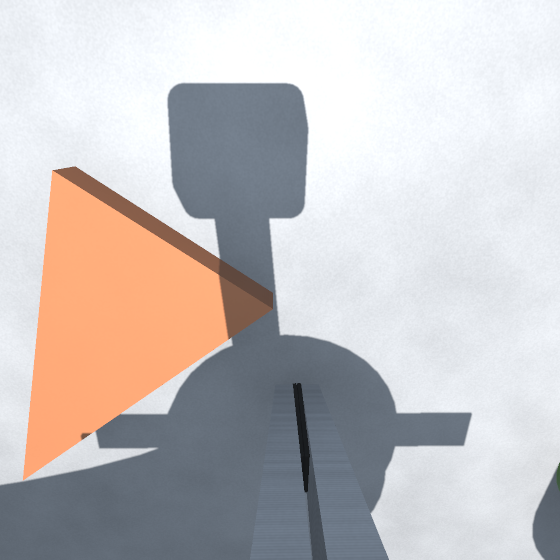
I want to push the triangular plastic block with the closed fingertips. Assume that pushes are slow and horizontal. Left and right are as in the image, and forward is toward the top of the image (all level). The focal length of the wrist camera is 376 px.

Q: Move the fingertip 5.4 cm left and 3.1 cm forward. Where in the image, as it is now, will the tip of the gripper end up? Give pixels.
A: (137, 324)

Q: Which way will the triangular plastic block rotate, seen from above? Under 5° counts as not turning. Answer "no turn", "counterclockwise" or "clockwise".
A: counterclockwise
